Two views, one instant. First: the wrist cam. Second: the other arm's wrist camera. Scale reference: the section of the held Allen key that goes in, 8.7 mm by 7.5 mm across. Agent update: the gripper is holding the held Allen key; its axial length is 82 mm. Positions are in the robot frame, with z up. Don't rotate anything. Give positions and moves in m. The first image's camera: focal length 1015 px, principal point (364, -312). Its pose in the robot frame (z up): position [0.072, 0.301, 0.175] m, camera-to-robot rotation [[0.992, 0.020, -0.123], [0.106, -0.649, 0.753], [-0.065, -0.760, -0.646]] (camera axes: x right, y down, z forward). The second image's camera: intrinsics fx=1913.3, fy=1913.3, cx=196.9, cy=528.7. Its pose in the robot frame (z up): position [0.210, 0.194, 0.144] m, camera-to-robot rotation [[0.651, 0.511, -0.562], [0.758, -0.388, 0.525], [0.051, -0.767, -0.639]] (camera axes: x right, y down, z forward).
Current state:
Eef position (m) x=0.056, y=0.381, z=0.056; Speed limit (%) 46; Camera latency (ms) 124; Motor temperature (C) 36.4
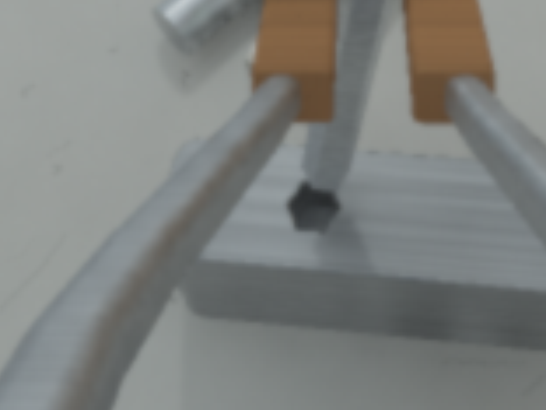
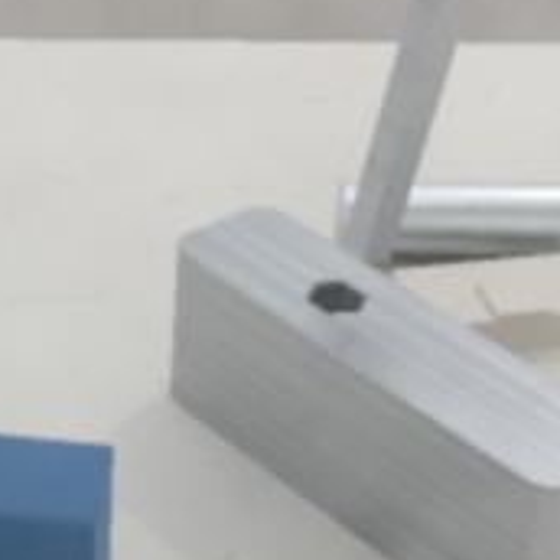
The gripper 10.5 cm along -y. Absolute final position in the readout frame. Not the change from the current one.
x=0.056, y=0.276, z=0.056
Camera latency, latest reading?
124 ms
